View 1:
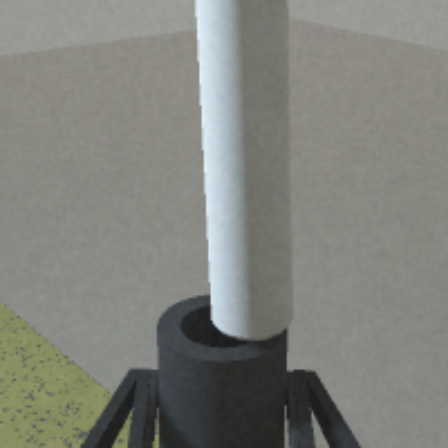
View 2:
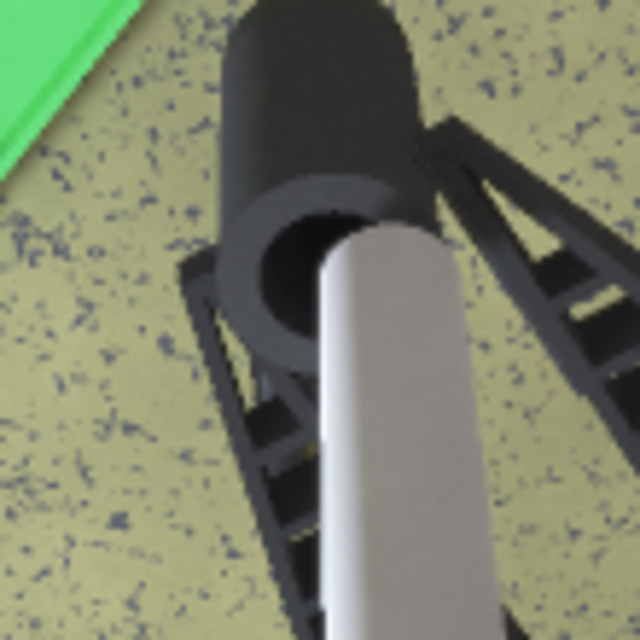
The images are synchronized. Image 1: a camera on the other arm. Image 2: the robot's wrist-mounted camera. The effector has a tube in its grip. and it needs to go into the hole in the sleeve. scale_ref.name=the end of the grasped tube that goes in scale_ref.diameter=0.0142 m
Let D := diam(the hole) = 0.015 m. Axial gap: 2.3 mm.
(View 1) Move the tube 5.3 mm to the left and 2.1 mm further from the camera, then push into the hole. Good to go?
No. Swing the tube's rear end 2.7 deg to the right and 2.4 deg further from the camera, pivoting on its tip. Then make that move, and slide it straight in.
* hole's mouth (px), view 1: (222, 325)
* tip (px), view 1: (252, 319)
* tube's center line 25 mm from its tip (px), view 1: (248, 188)
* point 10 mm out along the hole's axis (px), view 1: (223, 274)
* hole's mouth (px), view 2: (333, 277)
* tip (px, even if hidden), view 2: (390, 280)
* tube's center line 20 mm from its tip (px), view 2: (398, 396)
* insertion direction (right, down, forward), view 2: [-0.09, -0.44, 0.89]
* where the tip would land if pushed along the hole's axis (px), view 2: (388, 269)
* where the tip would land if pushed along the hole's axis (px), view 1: (252, 331)

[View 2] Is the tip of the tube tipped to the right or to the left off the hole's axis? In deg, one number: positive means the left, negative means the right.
-1.5

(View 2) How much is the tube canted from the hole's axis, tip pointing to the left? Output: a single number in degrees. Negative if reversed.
-1.5
